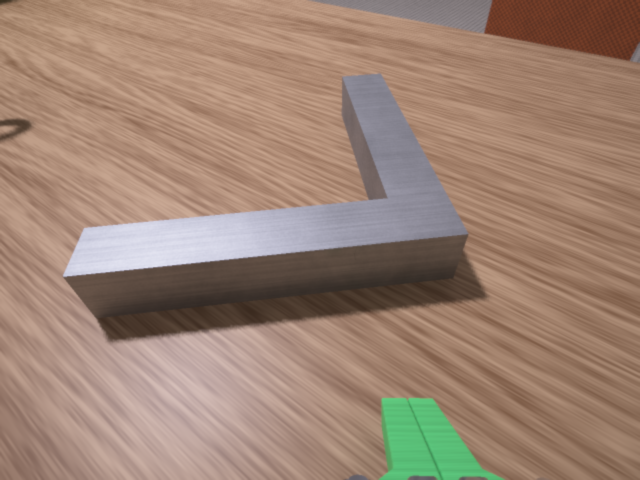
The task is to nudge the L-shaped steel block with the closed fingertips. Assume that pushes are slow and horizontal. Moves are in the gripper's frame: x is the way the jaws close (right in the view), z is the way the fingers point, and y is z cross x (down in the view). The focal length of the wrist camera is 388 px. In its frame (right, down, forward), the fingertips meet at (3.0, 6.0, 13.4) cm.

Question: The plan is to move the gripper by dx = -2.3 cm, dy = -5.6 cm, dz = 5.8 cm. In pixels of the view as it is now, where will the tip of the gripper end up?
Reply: (337, 244)

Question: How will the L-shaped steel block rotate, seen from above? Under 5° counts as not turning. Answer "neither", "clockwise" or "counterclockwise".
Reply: neither
